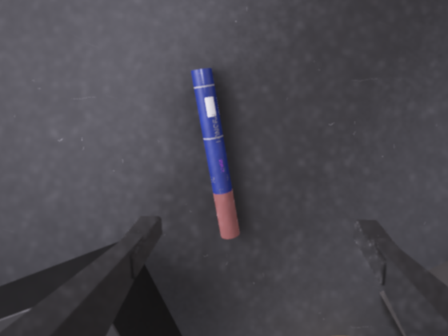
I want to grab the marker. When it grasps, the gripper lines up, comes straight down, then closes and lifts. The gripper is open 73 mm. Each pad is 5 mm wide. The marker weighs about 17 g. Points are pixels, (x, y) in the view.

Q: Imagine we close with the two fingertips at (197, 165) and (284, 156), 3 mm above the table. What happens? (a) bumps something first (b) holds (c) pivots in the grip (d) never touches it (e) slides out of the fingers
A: b
